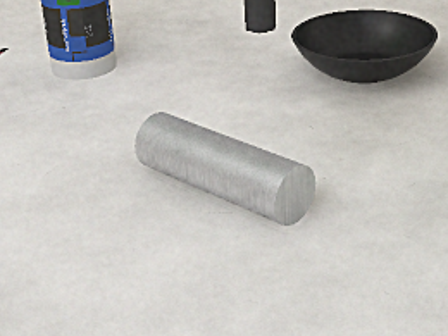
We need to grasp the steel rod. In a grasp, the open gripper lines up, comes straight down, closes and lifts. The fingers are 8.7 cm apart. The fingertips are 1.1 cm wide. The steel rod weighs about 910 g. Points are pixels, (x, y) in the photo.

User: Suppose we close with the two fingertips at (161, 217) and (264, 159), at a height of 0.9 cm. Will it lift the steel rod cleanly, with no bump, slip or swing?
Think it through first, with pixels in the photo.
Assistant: Way in: clear.
The fingers overlap it by 2.7 cm from their tips.
Width at the pads: 3.5 cm
Once gripped, the pads press on it head-on.
Weight: about 910 g
Center of mass: (221, 165), 0.4 cm horizontally from the middle of where it's gripped
The pads can hold that.
Answer: Yes.
